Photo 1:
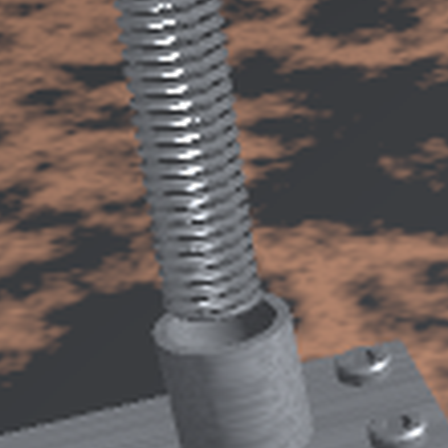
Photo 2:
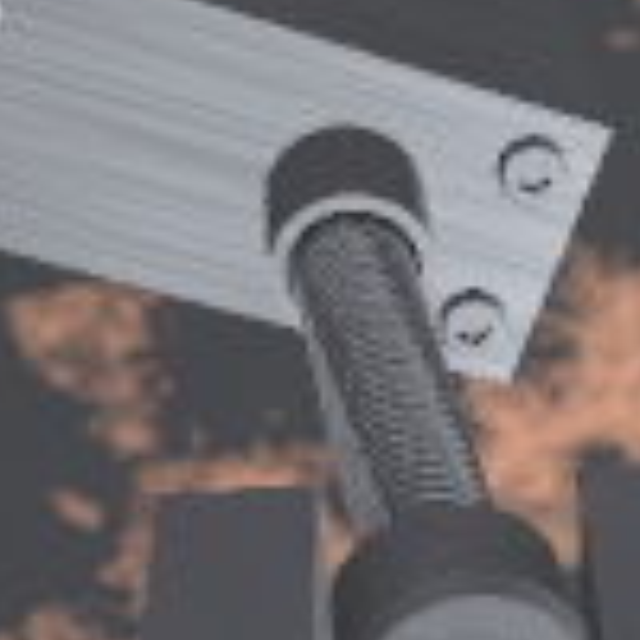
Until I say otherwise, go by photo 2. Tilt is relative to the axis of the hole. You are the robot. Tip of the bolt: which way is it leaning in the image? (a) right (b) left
b
